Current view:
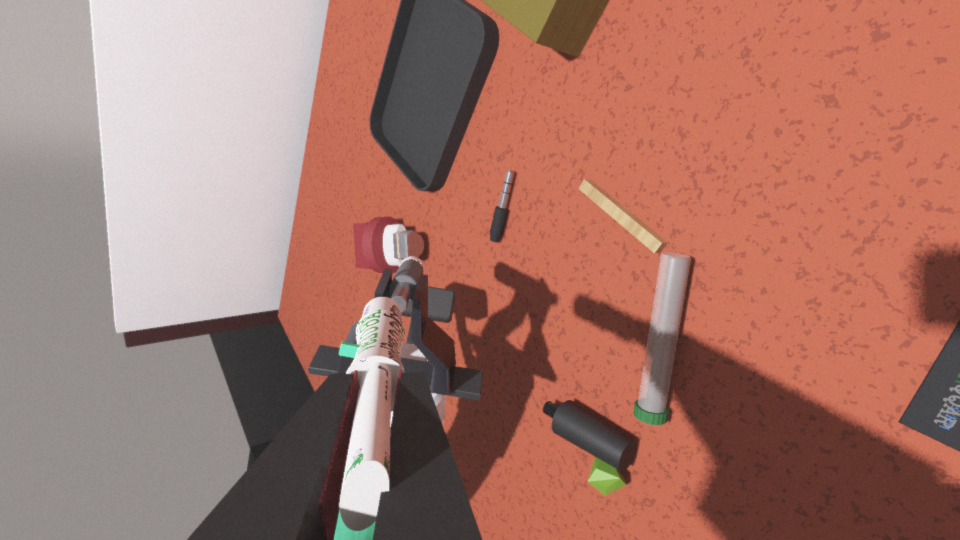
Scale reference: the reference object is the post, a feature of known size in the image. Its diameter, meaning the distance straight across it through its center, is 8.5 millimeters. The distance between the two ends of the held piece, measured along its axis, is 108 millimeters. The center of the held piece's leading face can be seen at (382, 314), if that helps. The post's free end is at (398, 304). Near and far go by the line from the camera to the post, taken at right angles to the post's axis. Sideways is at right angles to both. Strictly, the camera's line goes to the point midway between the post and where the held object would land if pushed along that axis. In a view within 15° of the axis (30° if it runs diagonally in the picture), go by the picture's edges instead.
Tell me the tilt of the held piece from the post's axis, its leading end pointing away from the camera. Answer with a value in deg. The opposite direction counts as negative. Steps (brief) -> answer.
If it were straight, the held piece would be seen about 19° from end-on
It's seen about 17° from end-on
Its tail end leans 19 - 17 = 2° closer to the camera, so its leading end points farther from the camera
Answer: +2
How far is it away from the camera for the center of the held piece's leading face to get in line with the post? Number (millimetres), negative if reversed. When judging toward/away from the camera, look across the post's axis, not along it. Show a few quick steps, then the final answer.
Leading end at (382, 314), post at (398, 304)
Gap along the axis ≈ 30.4 mm
Pushed straight on, it lands at (391, 294)
Its miss has a component of 7.3 px closer to the camera
Scale that way ≈ 2.08 px/mm
Offset = 7.3 / 2.08 = 3.5 mm
Answer: +3.5
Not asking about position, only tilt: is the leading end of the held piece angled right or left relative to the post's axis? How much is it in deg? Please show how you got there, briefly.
Leading end at (382, 314)
50 mm back along its center line: (377, 364)
If it were straight, that would be at (358, 366)
The difference has a component of 16.9 px right
At about 3.45 px/mm, that's 16.9 / 3.45 = 4.9 mm
Its tail end leans asin(4.9 / 50) = 6° that way, so its leading end points left
Answer: left, 6°
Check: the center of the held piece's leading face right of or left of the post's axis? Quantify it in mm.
left, 4.4 mm
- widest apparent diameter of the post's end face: 16 px
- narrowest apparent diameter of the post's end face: 15 px
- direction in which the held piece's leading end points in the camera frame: [-0.17, -0.20, 0.96]
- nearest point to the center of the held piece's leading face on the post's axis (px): (389, 326)
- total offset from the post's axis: 5.7 mm
